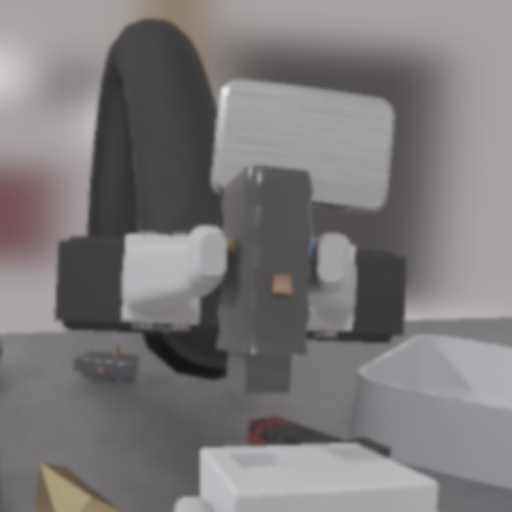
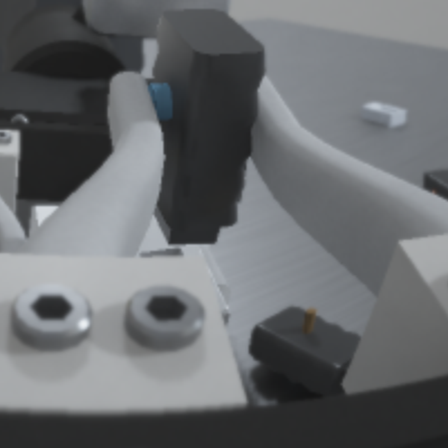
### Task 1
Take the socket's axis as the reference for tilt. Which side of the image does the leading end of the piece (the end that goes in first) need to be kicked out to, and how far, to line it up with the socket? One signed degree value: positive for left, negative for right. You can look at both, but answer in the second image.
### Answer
2°

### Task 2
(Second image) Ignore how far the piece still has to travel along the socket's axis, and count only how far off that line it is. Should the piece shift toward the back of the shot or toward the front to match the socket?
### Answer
Toward the back

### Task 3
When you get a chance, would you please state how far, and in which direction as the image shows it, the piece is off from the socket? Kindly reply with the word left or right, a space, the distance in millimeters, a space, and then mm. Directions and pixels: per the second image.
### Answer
right 0.6 mm
